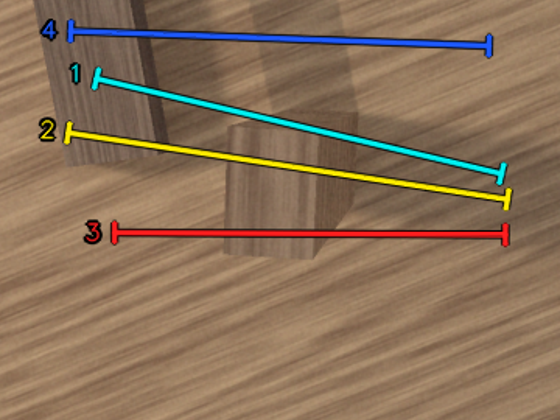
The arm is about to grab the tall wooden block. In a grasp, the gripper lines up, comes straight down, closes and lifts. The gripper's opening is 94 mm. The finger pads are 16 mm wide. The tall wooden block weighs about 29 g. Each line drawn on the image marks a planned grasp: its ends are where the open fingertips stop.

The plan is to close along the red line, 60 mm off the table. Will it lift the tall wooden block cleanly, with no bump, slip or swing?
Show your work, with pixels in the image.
Open fingertips: (114, 232) and (505, 234)
Way in: clear.
The fingers overlap it by 35 mm from their tips.
Width at the pads: 18 mm
Once gripped, the pads press on it head-on.
Weight: about 29 g
Center of mass: (302, 171), 11 mm horizontally from the middle of where it's gripped
The pads can hold that.
Answer: Yes.
